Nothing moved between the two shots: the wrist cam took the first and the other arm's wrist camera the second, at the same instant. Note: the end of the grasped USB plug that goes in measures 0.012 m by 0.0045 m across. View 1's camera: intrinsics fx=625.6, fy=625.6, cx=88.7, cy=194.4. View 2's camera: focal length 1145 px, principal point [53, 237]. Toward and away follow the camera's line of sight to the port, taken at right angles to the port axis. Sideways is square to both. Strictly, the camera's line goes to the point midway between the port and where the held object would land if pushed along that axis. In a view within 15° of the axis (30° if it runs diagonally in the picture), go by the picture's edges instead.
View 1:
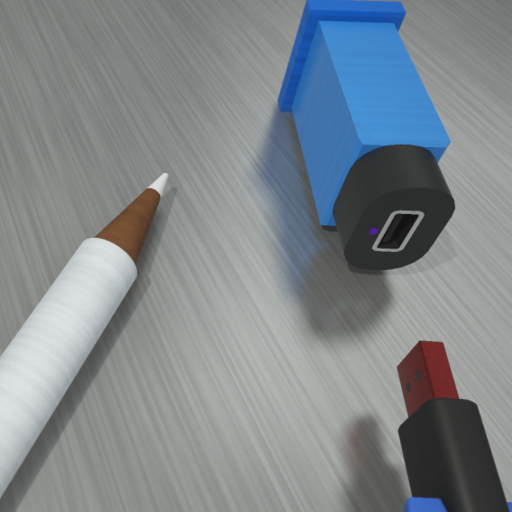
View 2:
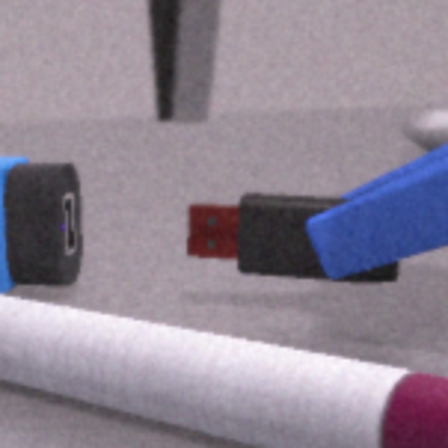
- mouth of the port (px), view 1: [397, 231]
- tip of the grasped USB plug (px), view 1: [418, 354]
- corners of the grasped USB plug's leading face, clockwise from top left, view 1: [418, 339], [443, 341], [418, 368], [395, 366]
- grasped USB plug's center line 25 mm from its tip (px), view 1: [454, 491]
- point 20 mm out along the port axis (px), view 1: [424, 308]
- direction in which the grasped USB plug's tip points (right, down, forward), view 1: [0.09, -0.77, 0.63]
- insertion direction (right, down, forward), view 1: [0.05, -0.74, 0.67]
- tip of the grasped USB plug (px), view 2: [189, 229]
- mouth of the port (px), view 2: [69, 224]
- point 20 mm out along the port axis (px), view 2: [149, 224]
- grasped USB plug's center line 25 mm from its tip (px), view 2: [299, 236]
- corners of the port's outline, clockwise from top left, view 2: [65, 199], [72, 196], [74, 247], [67, 251]
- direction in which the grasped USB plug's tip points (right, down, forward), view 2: [-0.93, -0.07, 0.35]
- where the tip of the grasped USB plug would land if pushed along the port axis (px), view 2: [64, 227]
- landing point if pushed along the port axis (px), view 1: [378, 231]
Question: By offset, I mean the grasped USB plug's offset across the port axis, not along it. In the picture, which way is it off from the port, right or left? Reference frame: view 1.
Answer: left
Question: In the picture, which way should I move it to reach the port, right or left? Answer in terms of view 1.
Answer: right
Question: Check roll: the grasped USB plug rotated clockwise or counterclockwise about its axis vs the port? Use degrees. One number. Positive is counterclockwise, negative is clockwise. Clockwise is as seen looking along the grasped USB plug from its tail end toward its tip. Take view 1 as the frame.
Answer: +1
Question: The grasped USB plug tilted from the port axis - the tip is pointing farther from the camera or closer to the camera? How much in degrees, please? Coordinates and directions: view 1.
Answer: closer, 1 deg
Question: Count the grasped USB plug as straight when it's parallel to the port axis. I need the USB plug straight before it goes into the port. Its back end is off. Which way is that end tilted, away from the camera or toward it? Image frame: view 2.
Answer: Toward the camera.
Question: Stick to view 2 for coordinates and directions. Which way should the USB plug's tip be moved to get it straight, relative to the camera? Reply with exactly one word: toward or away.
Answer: toward
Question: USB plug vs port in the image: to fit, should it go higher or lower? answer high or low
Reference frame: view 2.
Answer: high
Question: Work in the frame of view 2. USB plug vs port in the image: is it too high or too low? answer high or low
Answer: low
